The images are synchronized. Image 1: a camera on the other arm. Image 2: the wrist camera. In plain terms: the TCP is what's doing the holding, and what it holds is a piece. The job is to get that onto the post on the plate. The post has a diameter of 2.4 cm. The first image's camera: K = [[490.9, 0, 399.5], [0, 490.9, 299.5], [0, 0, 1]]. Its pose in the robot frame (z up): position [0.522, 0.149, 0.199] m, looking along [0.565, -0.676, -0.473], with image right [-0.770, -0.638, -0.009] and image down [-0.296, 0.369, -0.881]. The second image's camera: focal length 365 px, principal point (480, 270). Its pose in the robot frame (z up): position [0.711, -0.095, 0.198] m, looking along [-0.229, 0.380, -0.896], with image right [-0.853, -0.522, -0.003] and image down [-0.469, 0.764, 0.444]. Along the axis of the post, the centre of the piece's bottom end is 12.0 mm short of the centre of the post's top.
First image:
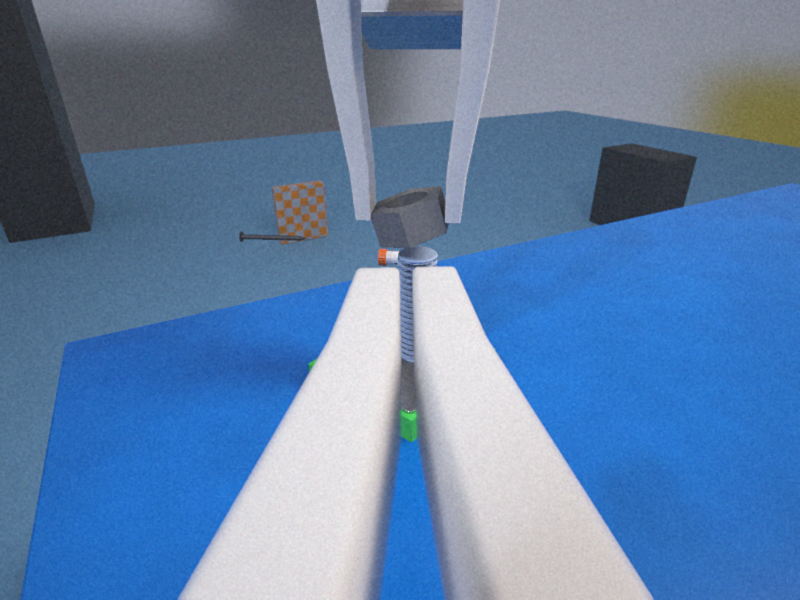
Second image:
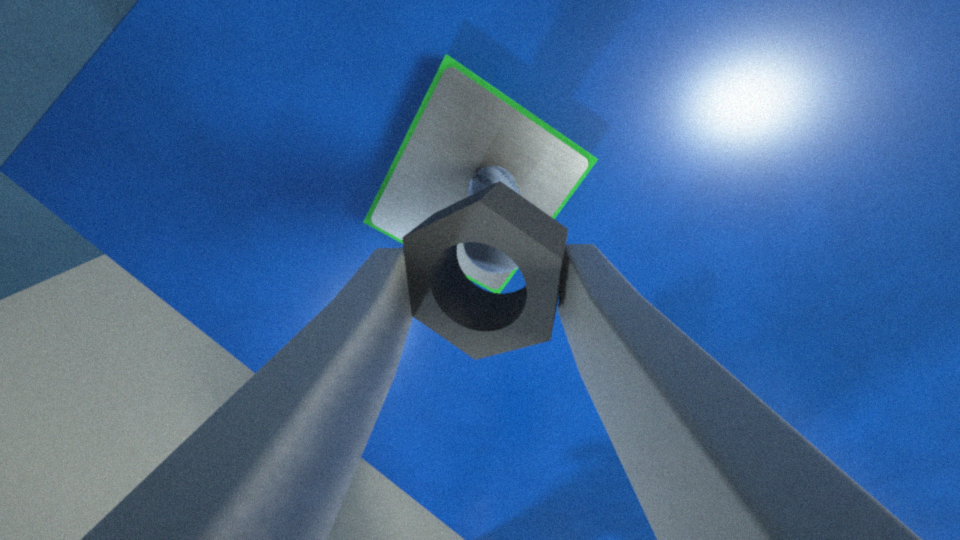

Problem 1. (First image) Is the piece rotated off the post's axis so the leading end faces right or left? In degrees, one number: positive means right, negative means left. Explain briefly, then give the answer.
Leading end at (415, 233)
20 mm back along its center line: (406, 200)
If it were straight, that would be at (416, 199)
The difference has a component of 9.9 px left
At about 1.81 px/mm, that's 9.9 / 1.81 = 5.5 mm
Its back end leans asin(5.5 / 20) = 16° that way, so its leading end points right
So: 16
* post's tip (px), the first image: (417, 253)
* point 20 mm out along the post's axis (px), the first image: (417, 220)
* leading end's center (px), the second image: (496, 256)
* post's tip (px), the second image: (498, 242)
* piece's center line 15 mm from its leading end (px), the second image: (482, 279)
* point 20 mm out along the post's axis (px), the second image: (501, 269)
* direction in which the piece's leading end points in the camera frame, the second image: [0.28, -0.43, 0.86]
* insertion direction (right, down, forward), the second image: [0.00, -0.44, 0.90]
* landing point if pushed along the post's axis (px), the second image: (495, 241)
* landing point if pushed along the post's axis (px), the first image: (415, 252)
